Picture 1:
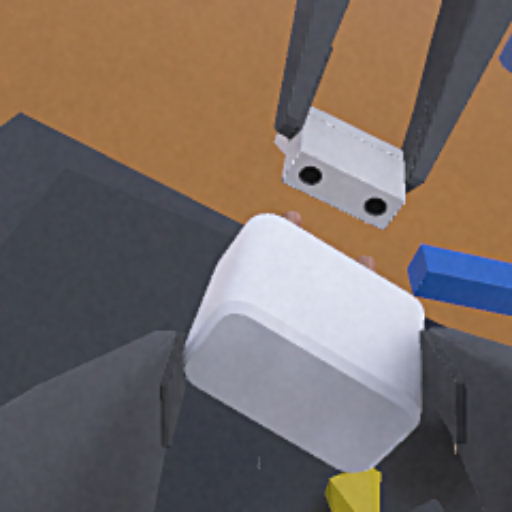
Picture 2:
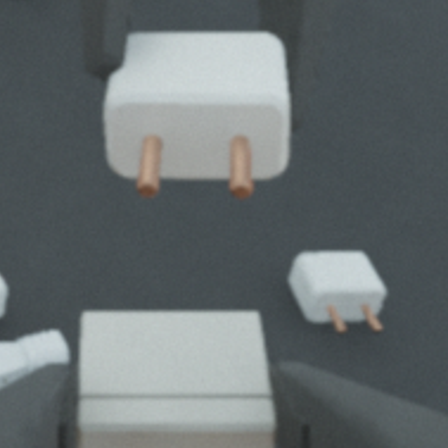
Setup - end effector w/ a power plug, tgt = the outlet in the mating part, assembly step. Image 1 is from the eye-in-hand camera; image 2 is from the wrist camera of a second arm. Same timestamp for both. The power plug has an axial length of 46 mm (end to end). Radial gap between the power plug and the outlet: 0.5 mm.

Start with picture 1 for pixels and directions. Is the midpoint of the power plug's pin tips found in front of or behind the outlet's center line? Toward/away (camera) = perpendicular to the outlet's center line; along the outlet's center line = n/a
In front
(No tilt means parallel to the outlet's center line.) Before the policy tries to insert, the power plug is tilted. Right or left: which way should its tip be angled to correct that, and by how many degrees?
Left, 4 degrees
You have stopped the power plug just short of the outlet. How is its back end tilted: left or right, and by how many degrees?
Left, 4°
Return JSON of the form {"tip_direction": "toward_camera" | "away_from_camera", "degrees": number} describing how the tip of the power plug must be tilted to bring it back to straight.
{"tip_direction": "toward_camera", "degrees": 3}
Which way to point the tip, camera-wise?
Toward the camera.
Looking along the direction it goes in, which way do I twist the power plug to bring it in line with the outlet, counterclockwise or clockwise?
Twist it 3° counterclockwise.
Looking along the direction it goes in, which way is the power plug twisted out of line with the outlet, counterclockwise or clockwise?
It's twisted 3° clockwise out of line.
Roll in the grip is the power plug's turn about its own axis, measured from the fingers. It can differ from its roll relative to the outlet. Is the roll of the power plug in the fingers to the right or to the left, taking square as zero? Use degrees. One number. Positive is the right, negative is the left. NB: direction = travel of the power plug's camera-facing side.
30
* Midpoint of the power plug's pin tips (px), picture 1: [329, 240]
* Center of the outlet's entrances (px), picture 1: [343, 191]
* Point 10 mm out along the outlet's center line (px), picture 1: [341, 215]
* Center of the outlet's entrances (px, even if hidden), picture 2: [169, 333]
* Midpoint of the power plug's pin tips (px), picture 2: [193, 191]
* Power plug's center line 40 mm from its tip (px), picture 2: [198, 83]
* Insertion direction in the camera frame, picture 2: [0.00, 0.55, -0.84]
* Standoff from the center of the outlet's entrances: 31.2 mm
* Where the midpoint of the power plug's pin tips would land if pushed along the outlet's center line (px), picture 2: [205, 304]
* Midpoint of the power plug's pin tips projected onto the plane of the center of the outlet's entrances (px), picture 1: [335, 161]
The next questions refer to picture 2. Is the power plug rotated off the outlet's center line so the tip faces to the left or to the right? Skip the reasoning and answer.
Left
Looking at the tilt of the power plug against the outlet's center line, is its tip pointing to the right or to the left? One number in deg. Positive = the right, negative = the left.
-5
